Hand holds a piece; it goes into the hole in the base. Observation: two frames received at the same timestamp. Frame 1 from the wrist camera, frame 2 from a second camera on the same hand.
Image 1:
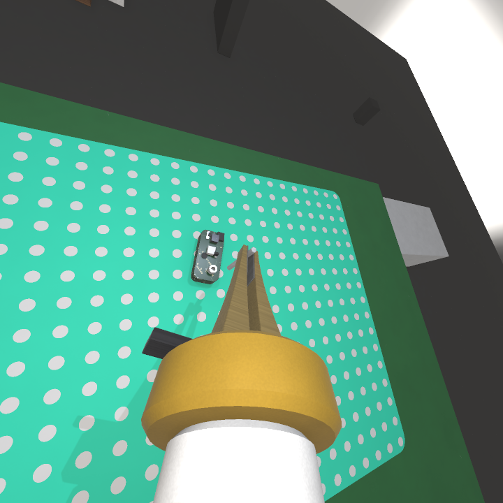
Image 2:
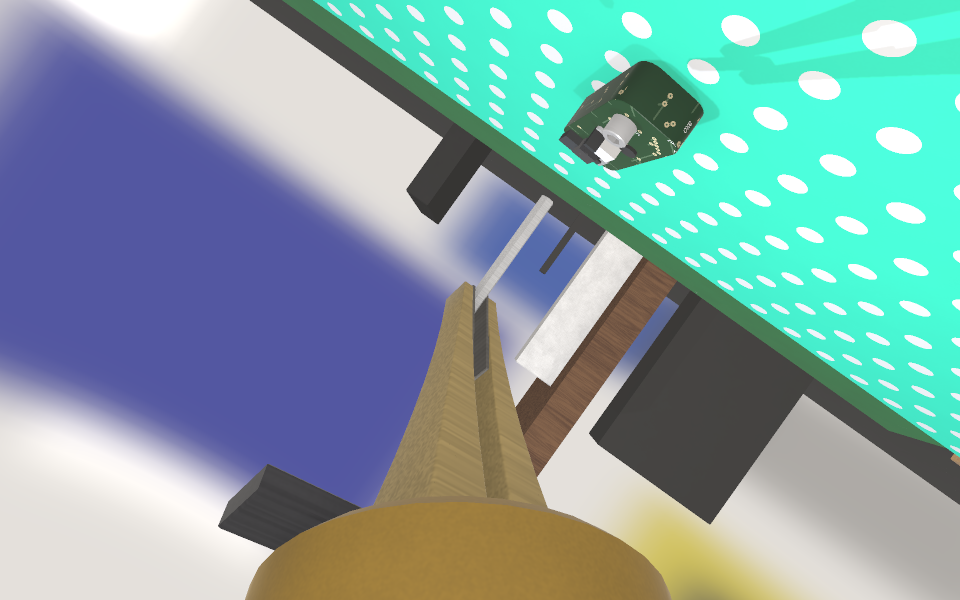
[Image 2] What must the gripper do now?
Turn the piece 11° anticlockwise, as seen from its rear end. Move the piece 0.007 m to the right and 0.008 m further from the camera. Then push it straight in.
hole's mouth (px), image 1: (213, 268)
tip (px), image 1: (229, 268)
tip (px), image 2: (548, 199)
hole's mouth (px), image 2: (613, 139)
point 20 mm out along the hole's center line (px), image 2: (582, 182)
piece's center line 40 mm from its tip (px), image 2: (483, 289)
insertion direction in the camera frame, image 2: [0.58, -0.81, 0.01]
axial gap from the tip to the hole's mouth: 0.034 m
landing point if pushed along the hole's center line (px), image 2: (603, 121)
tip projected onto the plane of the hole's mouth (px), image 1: (219, 275)
